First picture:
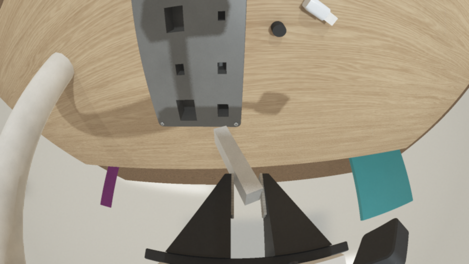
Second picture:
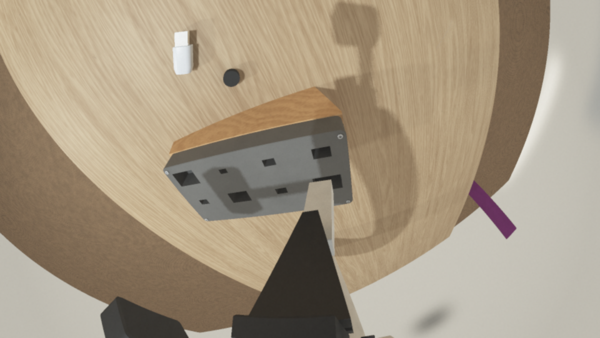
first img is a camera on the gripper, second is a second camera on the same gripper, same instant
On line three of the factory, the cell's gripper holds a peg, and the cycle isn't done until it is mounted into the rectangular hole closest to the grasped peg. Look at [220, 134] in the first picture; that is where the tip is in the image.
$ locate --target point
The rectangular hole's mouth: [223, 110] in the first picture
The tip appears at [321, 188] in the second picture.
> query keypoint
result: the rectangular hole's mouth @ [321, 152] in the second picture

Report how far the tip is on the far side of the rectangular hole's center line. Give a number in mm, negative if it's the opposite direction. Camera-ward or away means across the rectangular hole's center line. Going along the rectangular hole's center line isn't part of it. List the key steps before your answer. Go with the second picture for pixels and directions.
The second picture: tip at [321, 188], rectangular hole at [321, 152]
The first picture: tip at [220, 134], rectangular hole at [223, 110]
Let g be the gap along the axis, d the offset away from the second picture's camera, and s the offset to the right in the second picture
s ≈ -3.2 mm
In the second picture it looks 25.4 mm out along the axis: 0.63 g + 0.78 d + 0.01 s = 25.4
In the first picture it looks -0.6 mm across the axis (right is positive): -1.0 d + 0.01 s = -0.6
Solving: g = 39.7 mm, d = 0.6 mm
=> 0.6

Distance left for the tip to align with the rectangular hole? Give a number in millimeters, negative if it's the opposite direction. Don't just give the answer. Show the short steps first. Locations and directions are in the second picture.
Tip at [321, 188], rectangular hole at [321, 152]
Gap along the axis ≈ 39.6 mm
Pushed straight in, it lands at [317, 153]
Its miss has a component of 3.7 px left
Scale that way ≈ 1.16 px/mm
Offset = 3.7 / 1.16 = 3.2 mm
=> -3.2

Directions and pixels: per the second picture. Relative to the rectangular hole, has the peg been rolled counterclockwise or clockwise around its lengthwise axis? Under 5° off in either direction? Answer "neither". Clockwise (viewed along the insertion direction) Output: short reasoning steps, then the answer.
Across its tip, its midline runs from [310, 189] to [332, 186]
Matched to the rectangular hole, that would run from [310, 189] to [332, 186]
So it's rolled about 0°
=> neither

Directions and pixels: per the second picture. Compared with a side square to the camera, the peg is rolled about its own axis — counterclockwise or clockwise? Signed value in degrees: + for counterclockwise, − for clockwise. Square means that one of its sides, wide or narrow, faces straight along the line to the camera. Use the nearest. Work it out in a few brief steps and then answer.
Across its tip, its midline runs from [310, 189] to [332, 186]
Square to the camera, that would run from [310, 187] to [332, 188]
So it's rolled about 13° counterclockwise
=> 13

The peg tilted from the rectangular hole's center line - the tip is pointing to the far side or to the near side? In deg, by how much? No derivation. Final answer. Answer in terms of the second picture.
Far side, 22°

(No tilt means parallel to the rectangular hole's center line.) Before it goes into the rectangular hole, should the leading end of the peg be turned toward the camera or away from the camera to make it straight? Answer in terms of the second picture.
toward
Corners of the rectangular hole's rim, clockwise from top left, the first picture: [217, 104], [228, 104], [228, 116], [217, 116]
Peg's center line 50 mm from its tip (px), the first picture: [244, 179]
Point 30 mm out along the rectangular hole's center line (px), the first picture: [221, 129]
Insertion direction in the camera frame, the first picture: [0.00, -0.68, 0.73]
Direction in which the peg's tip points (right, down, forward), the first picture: [-0.38, -0.61, 0.70]
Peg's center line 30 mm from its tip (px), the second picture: [319, 210]
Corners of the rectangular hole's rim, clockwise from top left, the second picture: [310, 149], [330, 145], [331, 156], [313, 159]
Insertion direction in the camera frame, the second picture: [0.00, -0.68, 0.73]
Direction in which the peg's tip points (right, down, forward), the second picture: [0.12, -0.37, 0.92]
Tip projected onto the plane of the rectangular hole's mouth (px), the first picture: [222, 108]
